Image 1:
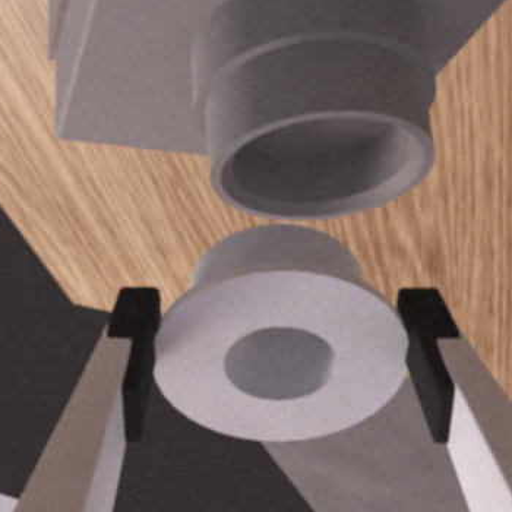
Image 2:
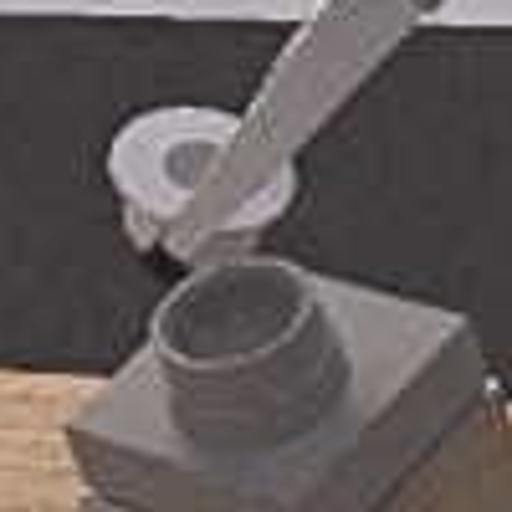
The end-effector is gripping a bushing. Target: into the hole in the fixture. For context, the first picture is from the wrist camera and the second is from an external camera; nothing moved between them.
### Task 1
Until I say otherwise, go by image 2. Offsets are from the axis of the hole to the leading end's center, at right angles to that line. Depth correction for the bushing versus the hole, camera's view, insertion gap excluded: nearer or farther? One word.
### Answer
nearer

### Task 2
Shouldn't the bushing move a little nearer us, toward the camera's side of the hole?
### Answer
Yes

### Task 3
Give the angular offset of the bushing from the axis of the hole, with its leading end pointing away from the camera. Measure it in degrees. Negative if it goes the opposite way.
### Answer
11

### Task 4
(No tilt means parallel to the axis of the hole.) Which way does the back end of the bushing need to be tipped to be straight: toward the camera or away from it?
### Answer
The back end needs to be tipped away from the camera.

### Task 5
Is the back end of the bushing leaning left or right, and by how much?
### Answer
Right, 23°

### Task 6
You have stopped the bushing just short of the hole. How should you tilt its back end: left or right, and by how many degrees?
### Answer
Left, 23°
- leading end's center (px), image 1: [277, 291]
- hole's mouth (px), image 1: [321, 172]
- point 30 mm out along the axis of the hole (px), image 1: [339, 337]
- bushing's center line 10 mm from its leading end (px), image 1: [278, 333]
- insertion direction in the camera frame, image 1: [-0.06, -0.95, 0.31]
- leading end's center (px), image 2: [191, 224]
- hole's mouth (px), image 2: [232, 311]
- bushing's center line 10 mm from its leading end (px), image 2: [198, 191]
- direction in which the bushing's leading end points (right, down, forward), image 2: [-0.19, 0.77, 0.61]
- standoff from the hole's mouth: 18 mm
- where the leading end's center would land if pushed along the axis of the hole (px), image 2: [213, 286]
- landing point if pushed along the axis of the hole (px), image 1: [269, 197]

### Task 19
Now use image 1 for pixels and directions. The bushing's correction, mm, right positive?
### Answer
10 mm

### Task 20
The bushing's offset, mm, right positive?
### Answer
-10 mm
